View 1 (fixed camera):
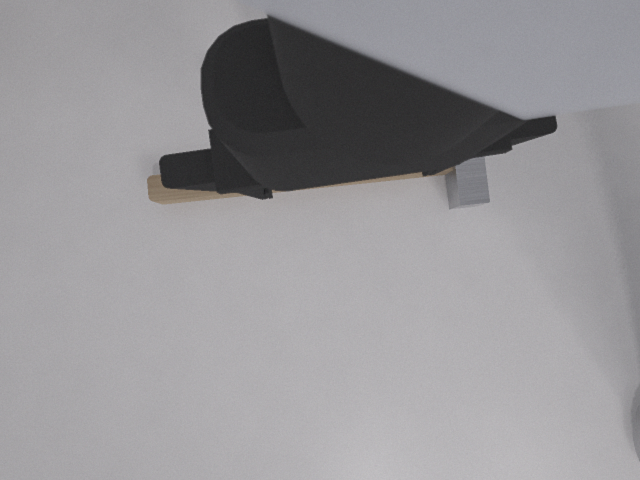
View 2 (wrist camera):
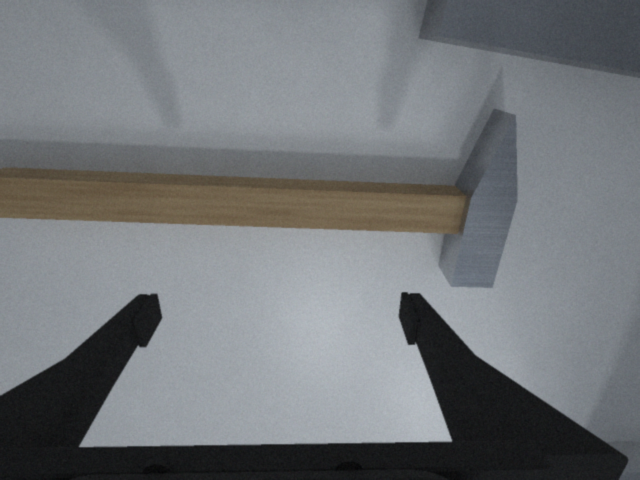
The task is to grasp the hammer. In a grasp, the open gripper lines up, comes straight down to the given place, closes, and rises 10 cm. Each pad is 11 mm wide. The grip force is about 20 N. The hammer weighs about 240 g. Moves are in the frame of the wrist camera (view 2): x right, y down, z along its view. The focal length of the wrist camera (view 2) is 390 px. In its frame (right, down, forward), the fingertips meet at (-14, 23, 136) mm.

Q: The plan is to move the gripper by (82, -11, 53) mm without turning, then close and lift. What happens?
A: It's held firmly, and lifts cleanly.
